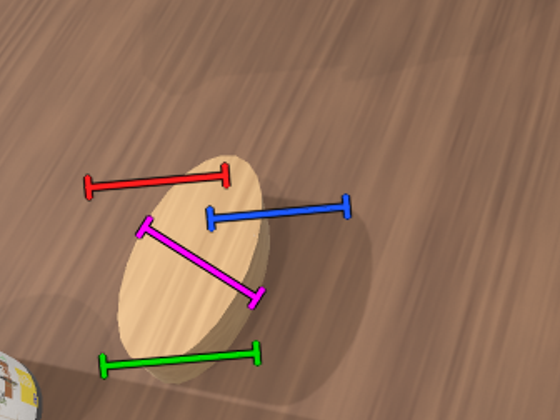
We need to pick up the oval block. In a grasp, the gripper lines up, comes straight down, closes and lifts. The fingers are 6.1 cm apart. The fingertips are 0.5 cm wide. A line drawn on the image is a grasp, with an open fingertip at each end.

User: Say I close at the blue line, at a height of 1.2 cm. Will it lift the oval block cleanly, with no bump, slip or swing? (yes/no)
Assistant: no
